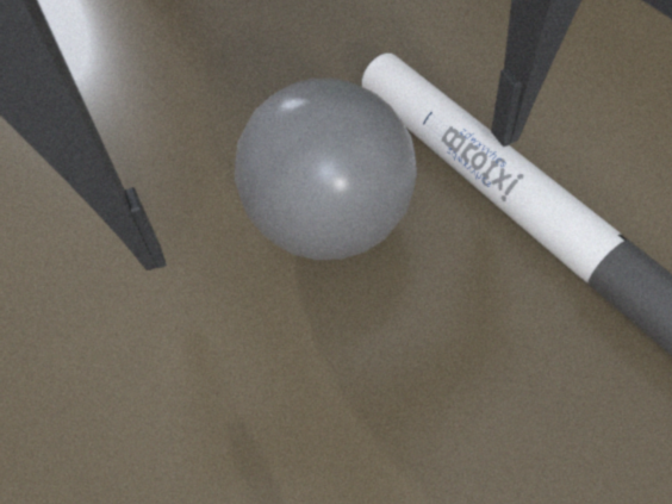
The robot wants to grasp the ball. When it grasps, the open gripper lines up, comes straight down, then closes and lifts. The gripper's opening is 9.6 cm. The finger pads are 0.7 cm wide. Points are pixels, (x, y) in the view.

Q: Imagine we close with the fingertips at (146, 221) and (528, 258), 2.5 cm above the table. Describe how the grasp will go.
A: A finger catches its edge, and pushes it aside.
